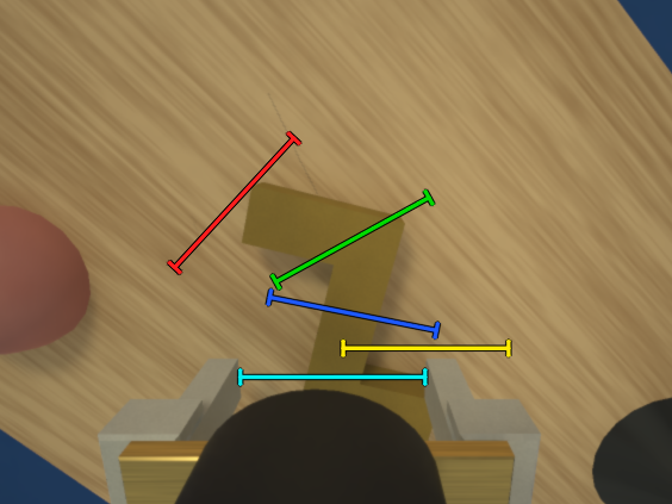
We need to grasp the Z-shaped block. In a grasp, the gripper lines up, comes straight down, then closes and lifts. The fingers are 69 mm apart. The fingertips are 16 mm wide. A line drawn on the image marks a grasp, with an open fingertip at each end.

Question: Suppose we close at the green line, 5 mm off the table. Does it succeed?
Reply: Yes.
